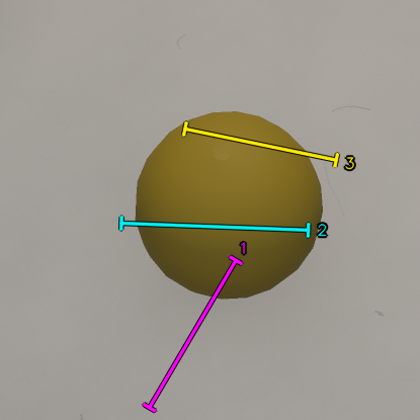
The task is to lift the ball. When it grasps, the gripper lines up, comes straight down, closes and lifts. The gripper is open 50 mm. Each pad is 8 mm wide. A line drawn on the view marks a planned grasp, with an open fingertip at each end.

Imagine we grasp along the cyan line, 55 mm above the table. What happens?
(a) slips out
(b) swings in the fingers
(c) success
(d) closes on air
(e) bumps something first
d
